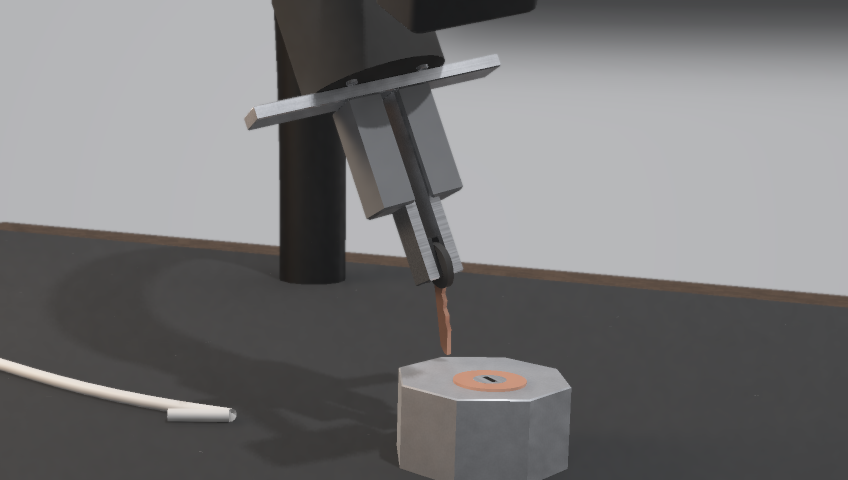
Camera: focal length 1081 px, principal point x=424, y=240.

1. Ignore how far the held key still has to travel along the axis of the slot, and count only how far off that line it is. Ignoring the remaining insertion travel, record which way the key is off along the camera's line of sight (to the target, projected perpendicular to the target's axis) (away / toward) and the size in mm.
Away, 33 mm
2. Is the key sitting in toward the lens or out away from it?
out
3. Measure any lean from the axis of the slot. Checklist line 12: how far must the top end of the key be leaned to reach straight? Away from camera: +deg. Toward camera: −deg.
14°
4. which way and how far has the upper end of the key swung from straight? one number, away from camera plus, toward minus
-14°
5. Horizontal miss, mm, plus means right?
-18 mm
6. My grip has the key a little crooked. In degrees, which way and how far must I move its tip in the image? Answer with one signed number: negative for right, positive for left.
6°
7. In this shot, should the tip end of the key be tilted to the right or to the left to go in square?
It should be tilted to the left.
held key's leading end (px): x=447, y=353
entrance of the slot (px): x=489, y=379
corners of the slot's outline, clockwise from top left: x=482, y=377, x=487, y=376, x=497, y=381, x=492, y=382
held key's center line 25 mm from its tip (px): x=442, y=301
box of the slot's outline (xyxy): [482, 376, 497, 382]
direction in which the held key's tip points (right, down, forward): [0.10, 0.93, 0.35]
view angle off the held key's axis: 63°
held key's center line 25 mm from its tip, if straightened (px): x=449, y=297
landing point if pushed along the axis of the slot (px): x=447, y=358
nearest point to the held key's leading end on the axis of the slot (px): x=490, y=373
